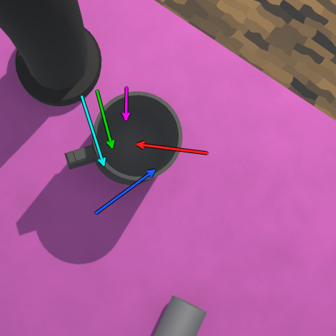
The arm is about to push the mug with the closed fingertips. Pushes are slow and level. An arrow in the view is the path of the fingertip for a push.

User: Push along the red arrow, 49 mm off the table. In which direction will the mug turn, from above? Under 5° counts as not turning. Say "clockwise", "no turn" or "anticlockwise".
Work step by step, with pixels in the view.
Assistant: The push goes from [206, 153] to [137, 144].
In the view, it goes mostly left.
The center of mass is at [127, 143].
The push's line passes through the center of mass.
Pushing left, through the center of mass, slides it with almost no turn.
Answer: no turn
